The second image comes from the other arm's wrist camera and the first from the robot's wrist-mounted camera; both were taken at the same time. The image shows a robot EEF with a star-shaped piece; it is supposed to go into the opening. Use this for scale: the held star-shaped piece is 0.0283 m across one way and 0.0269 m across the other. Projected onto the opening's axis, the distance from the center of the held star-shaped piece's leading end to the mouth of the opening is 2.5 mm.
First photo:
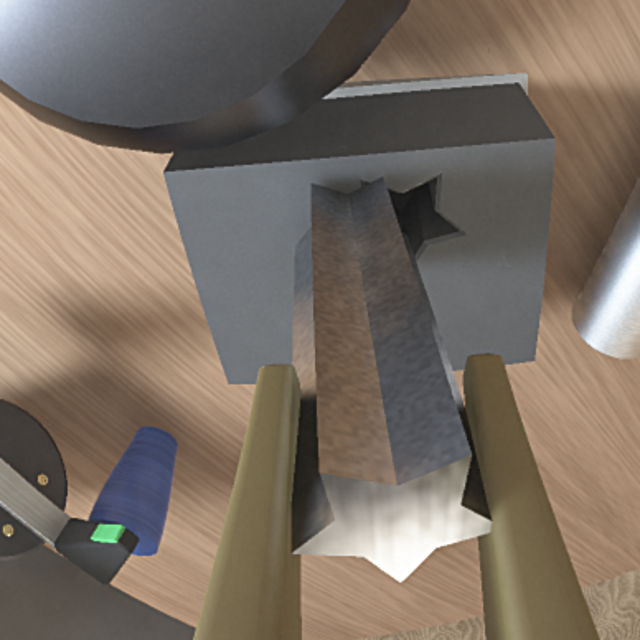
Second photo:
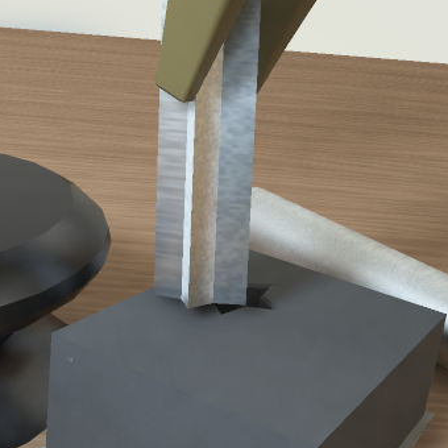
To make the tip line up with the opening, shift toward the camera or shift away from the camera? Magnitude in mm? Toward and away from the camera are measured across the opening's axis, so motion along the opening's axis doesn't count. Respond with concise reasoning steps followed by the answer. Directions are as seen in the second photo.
The second photo: tip at [203, 295], opening at [234, 293]
The first photo: tip at [350, 224], opening at [404, 223]
Let g be the gap along the axis, d the offset away from the second photo's camera, and s the offset to the right in the second photo
s ≈ -9.1 mm
In the second photo it looks -1.8 mm out along the axis: 0.92 g + 0.4 d + 0.01 s = -1.8
In the first photo it looks -13.2 mm across the axis (right is positive): 0.89 d + 0.46 s = -13.2
Solving: g = 2.5 mm, d = -10.1 mm
Answer: away, 10.1 mm
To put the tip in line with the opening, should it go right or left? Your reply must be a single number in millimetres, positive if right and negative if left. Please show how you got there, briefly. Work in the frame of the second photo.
Tip at [203, 295], opening at [234, 293]
Gap along the axis ≈ 2.5 mm
Pushed straight in, it lands at [203, 303]
Its miss has a component of 29.9 px left
Scale that way ≈ 3.27 px/mm
Offset = 29.9 / 3.27 = 9.1 mm
Answer: 9.1
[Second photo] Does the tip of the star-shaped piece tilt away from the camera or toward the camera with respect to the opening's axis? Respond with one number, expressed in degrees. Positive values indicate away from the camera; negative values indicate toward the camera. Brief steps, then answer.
If it were straight, the star-shaped piece would be seen about 66° from end-on
It's seen about 75° from end-on
Its back end leans 75 - 66 = 9° away from the camera, so its tip points toward the camera
Answer: -9
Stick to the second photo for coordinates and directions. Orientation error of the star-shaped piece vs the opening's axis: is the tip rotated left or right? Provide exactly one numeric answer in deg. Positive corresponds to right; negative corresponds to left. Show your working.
Tip at [203, 295]
50 mm back along its center line: [210, 127]
If it were straight, that would be at [223, 131]
The difference has a component of 13.8 px left
At about 3.54 px/mm, that's 13.8 / 3.54 = 3.9 mm
Its back end leans asin(3.9 / 50) = 4° that way, so its tip points right
Answer: 4
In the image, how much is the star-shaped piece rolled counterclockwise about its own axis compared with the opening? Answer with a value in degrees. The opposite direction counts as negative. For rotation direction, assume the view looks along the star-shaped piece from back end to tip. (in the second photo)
-2
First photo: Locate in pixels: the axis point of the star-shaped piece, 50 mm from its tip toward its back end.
[369, 346]
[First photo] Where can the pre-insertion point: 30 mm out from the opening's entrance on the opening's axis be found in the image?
[414, 301]
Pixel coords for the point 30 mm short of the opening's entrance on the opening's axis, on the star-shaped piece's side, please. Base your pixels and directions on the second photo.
[246, 202]
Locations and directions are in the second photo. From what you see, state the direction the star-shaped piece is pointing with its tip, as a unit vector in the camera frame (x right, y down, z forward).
[-0.05, 0.98, 0.17]
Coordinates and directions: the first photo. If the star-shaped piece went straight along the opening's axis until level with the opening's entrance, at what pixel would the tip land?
[350, 218]
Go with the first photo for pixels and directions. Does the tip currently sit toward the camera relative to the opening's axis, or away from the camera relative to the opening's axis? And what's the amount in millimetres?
toward, 2.4 mm
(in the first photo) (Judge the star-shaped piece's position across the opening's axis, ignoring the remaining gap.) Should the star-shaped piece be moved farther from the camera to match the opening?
Yes
